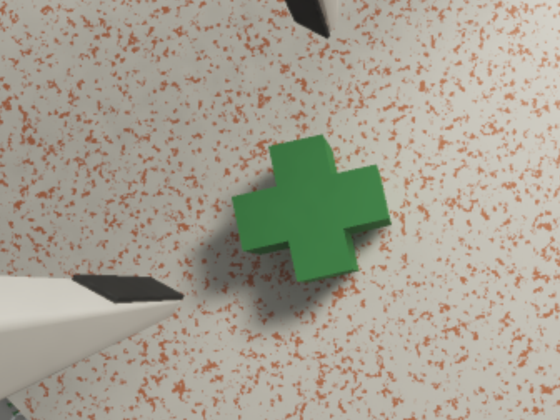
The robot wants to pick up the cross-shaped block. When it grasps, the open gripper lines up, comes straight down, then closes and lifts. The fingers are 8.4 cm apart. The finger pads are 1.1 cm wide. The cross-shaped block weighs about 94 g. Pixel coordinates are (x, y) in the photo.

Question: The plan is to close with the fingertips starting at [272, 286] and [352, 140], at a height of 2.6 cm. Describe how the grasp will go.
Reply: It's held firmly, and lifts cleanly.
